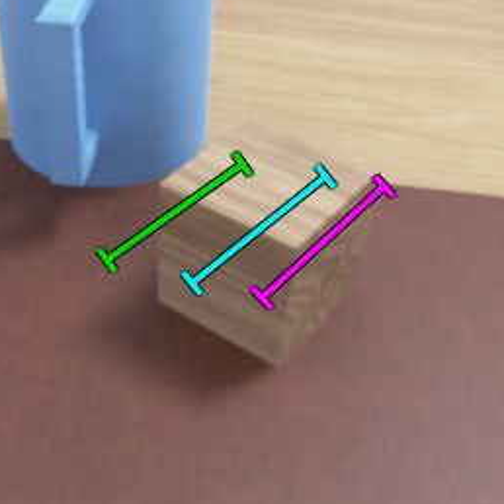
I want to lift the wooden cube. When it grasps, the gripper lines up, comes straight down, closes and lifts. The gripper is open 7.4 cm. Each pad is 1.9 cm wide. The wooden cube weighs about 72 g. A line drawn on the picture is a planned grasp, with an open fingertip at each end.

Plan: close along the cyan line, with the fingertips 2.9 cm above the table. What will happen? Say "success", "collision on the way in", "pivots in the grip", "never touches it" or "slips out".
success
